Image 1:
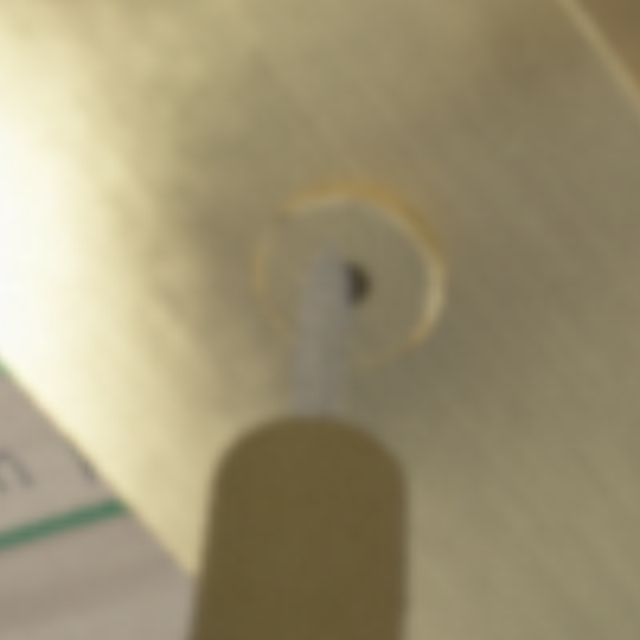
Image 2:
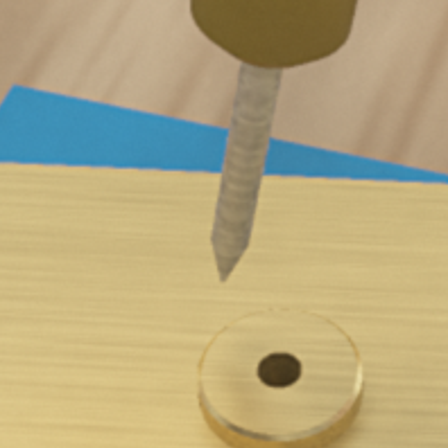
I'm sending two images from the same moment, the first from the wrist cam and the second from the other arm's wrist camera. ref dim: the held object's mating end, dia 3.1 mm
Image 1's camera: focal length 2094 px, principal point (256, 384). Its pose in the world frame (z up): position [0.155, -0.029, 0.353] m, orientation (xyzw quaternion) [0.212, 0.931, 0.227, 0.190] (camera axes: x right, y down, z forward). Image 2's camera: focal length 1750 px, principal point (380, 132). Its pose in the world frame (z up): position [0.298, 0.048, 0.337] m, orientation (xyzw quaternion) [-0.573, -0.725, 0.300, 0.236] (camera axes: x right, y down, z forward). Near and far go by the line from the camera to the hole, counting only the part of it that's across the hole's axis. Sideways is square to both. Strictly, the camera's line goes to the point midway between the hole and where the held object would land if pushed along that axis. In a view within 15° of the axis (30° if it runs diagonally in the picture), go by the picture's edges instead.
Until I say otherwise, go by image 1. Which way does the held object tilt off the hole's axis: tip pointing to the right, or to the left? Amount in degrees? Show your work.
Tip at (329, 243)
30 mm back along its center line: (306, 525)
If it were straight, that would be at (207, 482)
The difference has a component of 108.0 px to the right
At about 17.77 px/mm, that's 108.0 / 17.77 = 6.1 mm
Its back end leans asin(6.1 / 30) = 12° that way, so its tip points to the left
Answer: 12 degrees left
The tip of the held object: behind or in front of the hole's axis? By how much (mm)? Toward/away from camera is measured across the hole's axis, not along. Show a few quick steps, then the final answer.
Image 1: tip at (329, 243), hole at (345, 283)
Image 2: tip at (222, 280), hole at (279, 370)
Let g be the gap along the axis, d the offset away from image 1's camera, and s the offset to the right in image 1
s ≈ -2.2 mm
In image 1 it looks -2.0 mm out along the axis: 0.51 g + 0.86 d + 0.01 s = -2.0
In image 2 it looks 7.5 mm out along the axis: 0.61 g - 0.75 d + 0.26 s = 7.5
Solving: g = 6.0 mm, d = -5.9 mm
Answer: 5.9 mm in front
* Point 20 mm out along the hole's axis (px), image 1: (276, 428)
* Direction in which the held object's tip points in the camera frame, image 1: [0.07, -0.58, 0.81]
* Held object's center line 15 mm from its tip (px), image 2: (247, 142)
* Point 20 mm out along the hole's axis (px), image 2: (267, 204)
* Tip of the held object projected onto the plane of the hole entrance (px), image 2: (227, 327)
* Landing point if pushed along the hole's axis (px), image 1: (349, 205)
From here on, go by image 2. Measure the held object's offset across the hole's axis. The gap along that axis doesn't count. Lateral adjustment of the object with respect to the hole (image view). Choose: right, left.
Right
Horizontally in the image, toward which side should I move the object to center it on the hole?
The right.
